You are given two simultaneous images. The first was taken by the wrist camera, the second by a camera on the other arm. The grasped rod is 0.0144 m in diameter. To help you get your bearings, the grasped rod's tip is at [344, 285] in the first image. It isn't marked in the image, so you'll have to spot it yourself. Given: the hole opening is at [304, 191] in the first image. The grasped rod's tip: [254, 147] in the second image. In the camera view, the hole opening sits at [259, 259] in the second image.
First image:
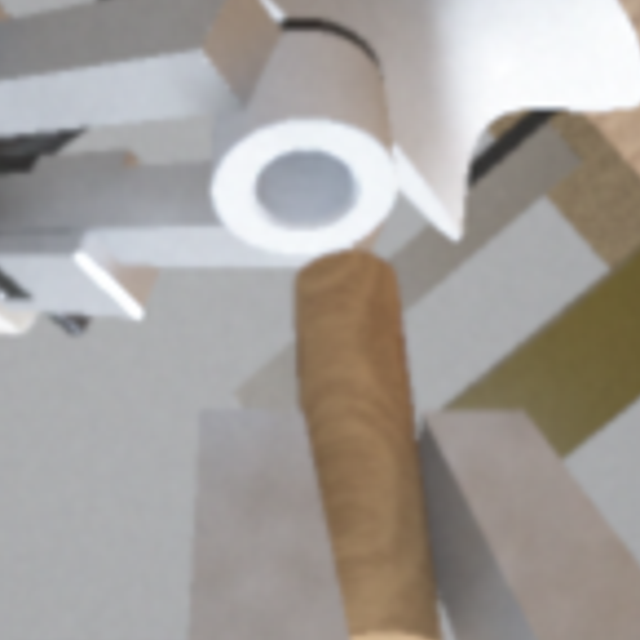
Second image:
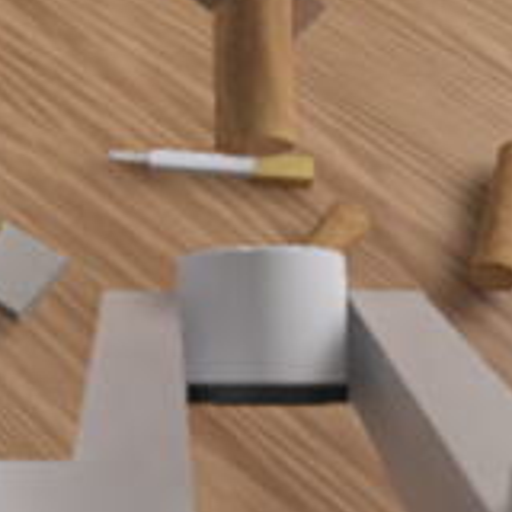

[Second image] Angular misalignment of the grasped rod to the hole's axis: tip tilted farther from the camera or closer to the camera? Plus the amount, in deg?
0 deg

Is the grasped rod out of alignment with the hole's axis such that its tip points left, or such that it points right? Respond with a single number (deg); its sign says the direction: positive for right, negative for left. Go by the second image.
0

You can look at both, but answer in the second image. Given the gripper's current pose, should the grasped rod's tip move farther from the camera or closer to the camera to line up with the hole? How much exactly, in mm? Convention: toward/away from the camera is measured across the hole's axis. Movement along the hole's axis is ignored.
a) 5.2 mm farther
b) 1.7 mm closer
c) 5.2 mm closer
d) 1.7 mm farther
c
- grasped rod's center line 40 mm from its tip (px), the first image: [367, 548]
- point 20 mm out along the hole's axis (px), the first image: [310, 291]
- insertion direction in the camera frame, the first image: [0.00, -0.79, 0.62]
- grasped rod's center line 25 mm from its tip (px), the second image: [251, 17]
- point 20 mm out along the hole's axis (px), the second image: [257, 145]
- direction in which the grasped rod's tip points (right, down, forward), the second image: [0.00, 0.99, -0.16]
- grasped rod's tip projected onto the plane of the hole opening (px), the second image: [256, 263]
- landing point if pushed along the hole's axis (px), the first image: [335, 178]

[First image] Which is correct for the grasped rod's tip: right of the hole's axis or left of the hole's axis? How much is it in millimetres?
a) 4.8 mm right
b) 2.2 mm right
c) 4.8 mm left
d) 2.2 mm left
a

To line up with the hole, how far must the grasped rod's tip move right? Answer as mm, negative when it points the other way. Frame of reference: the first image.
-4.8
